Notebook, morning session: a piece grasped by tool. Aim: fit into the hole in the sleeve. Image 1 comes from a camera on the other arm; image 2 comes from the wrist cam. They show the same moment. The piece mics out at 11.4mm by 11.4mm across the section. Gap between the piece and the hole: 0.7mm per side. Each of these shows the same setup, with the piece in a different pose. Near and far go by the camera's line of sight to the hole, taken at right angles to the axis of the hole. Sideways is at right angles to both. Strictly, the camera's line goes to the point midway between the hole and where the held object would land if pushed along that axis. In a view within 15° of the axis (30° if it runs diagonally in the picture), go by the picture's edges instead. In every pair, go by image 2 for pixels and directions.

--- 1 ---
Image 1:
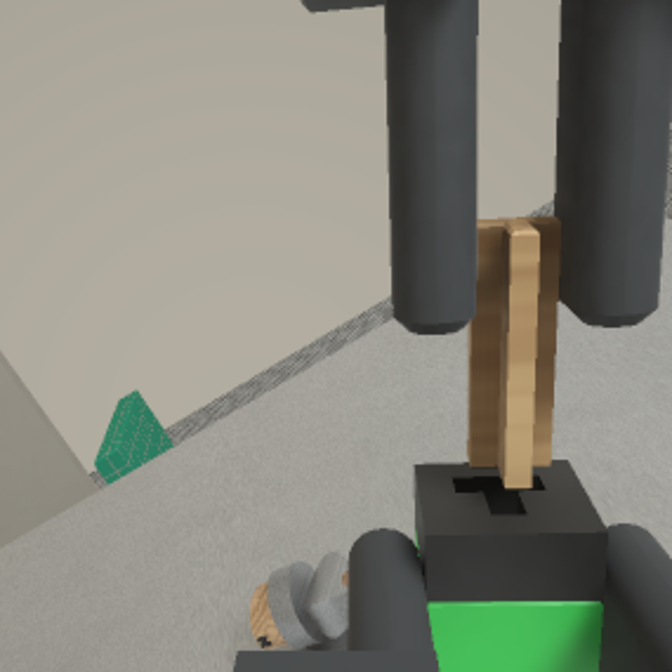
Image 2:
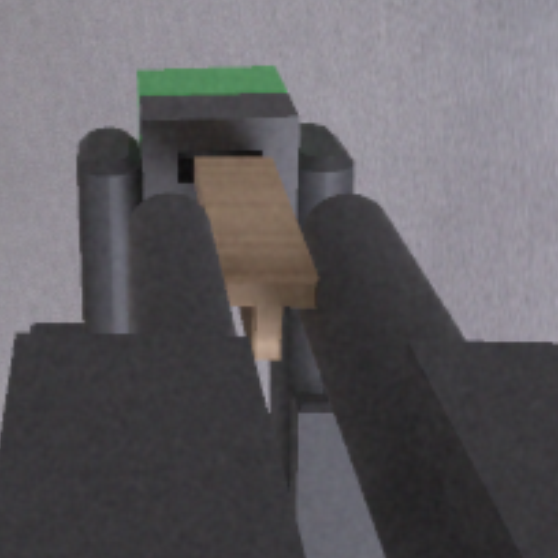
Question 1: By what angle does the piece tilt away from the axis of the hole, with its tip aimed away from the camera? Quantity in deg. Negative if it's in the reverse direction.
0
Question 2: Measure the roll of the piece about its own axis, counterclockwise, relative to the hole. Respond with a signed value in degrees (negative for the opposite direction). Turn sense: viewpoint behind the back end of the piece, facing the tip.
-1
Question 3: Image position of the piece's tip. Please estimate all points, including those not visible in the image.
(231, 190)
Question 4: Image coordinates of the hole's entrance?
(219, 188)
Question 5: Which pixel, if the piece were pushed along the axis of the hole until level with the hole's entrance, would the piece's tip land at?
(229, 182)

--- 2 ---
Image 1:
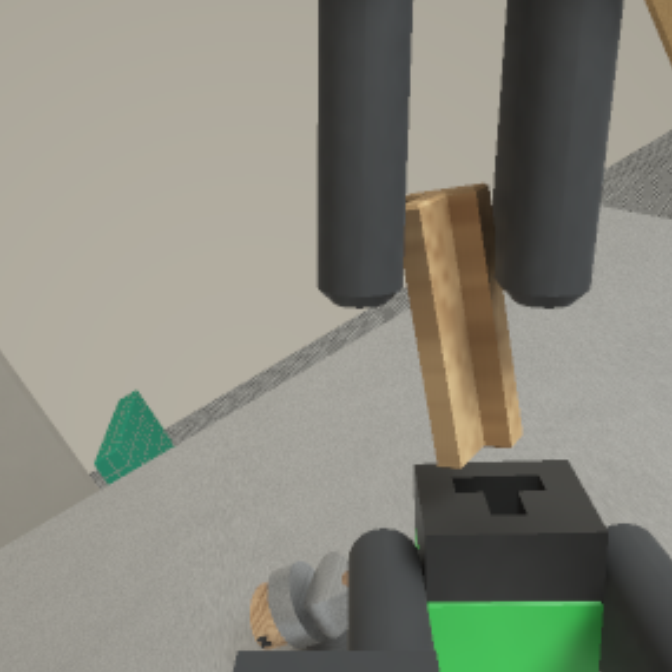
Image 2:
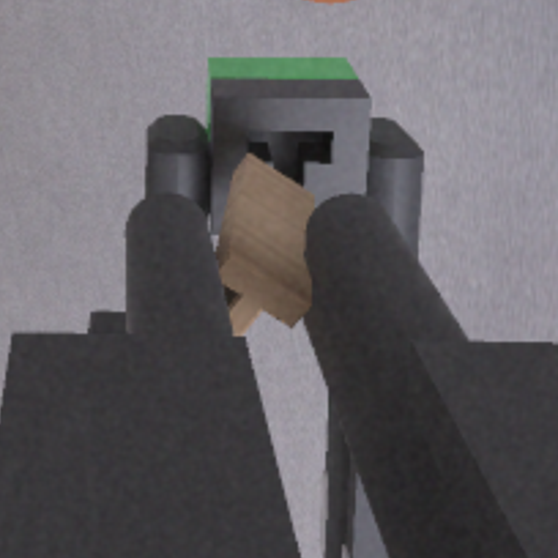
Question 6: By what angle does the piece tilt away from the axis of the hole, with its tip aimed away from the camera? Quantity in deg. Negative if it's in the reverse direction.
3
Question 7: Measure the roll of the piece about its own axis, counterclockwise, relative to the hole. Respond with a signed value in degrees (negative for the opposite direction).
-32
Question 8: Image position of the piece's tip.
(259, 201)
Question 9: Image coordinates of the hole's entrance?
(288, 169)
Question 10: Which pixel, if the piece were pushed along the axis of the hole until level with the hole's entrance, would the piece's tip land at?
(255, 181)

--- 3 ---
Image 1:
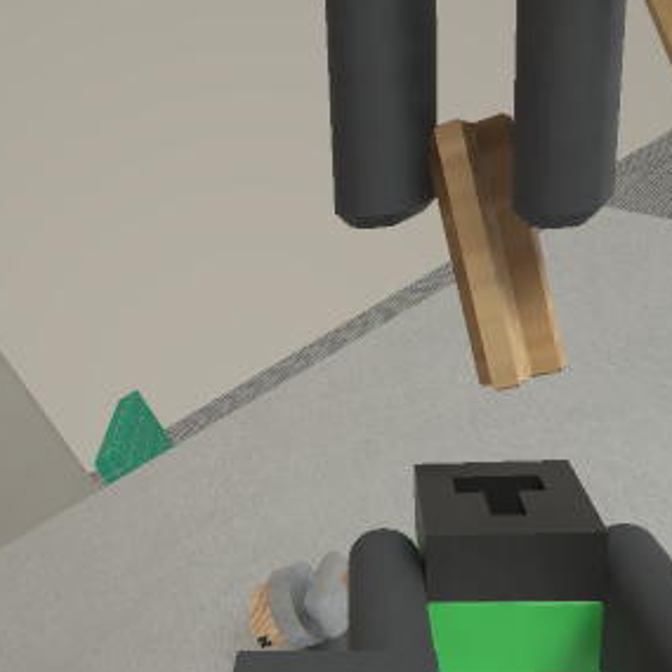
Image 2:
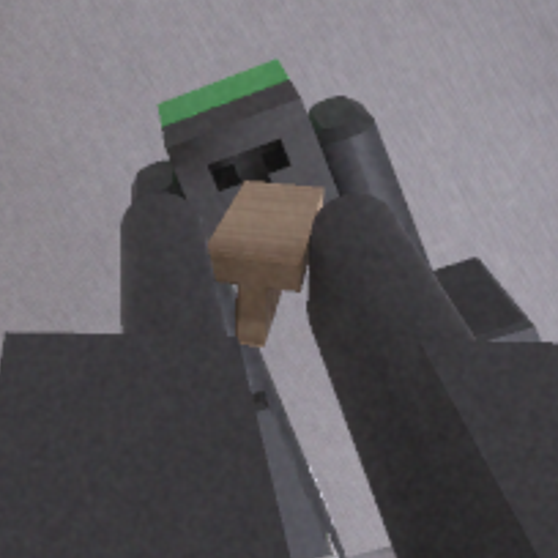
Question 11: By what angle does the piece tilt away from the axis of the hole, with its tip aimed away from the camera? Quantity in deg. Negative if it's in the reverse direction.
13
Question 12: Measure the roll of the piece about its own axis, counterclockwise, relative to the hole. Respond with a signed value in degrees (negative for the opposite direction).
-22
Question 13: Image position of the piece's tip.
(283, 220)
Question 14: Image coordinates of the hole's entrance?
(257, 184)
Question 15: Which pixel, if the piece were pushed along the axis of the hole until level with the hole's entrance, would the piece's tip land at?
(266, 177)
